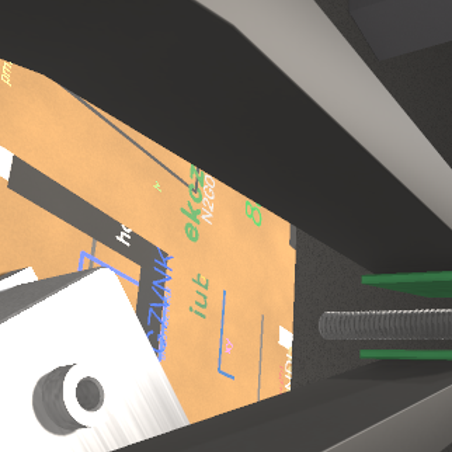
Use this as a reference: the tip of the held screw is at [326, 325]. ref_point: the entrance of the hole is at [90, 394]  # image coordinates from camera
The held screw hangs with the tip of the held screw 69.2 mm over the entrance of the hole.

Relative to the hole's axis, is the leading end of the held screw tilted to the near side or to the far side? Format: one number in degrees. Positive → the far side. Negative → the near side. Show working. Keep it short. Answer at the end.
If it were straight, the held screw would be seen about 63° from end-on
It's seen about 53° from end-on
Its rear end leans 63 - 53 = 10° to the near side, so its leading end points to the far side
=> 10

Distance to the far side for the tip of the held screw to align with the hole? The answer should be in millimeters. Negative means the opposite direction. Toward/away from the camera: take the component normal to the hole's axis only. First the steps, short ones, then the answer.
Leading end at [326, 325], hole at [90, 394]
Gap along the axis ≈ 69.2 mm
Pushed straight in, it lands at [64, 371]
Its miss has a component of 20.9 px to the near side
Scale that way ≈ 3.32 px/mm
Offset = 20.9 / 3.32 = 6.3 mm
=> 6.3

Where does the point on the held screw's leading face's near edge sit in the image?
[317, 326]

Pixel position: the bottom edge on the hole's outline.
[93, 409]

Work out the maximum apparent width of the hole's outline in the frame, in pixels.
31

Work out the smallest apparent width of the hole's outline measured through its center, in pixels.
24

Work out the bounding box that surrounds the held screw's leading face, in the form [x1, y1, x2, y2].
[317, 312, 334, 339]

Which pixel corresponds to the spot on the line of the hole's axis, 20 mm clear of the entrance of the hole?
[158, 383]

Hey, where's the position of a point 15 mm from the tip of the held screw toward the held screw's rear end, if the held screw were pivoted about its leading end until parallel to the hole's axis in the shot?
[392, 314]
